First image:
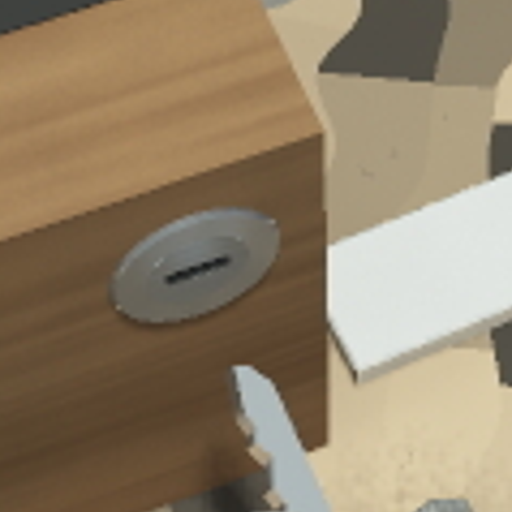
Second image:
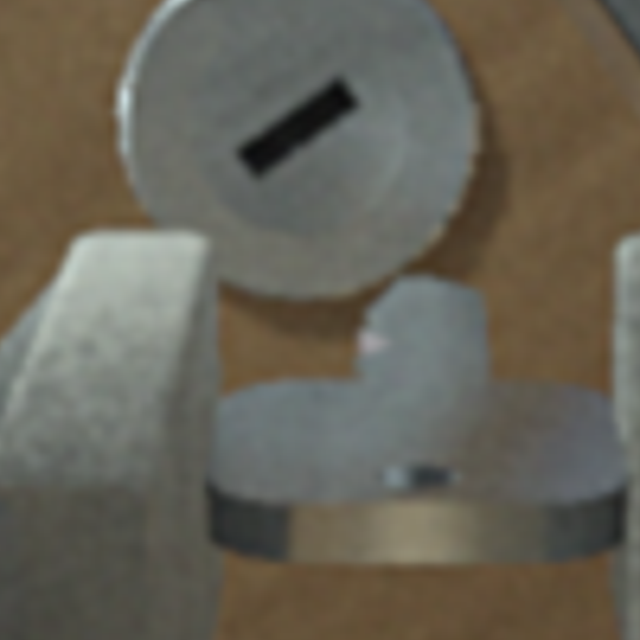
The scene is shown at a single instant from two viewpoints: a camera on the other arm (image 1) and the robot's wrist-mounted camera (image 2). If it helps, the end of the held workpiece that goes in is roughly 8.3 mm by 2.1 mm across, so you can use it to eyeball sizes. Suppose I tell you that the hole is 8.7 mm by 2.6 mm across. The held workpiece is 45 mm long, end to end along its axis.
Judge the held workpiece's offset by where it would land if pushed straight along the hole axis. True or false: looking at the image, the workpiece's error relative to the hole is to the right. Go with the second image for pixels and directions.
True
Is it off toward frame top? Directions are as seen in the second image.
No
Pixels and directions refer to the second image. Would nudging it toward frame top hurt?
No
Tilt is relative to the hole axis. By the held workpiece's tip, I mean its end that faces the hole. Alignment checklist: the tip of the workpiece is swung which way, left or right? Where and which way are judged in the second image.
left
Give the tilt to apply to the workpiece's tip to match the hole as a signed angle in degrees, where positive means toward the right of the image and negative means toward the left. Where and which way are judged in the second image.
+2°
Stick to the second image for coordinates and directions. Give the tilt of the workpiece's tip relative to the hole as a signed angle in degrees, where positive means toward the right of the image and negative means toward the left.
-2°
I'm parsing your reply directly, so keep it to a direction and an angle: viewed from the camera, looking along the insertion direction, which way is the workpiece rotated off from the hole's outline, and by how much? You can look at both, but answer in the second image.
clockwise 36°
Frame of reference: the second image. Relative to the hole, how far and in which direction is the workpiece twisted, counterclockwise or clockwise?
It's twisted 36° clockwise.
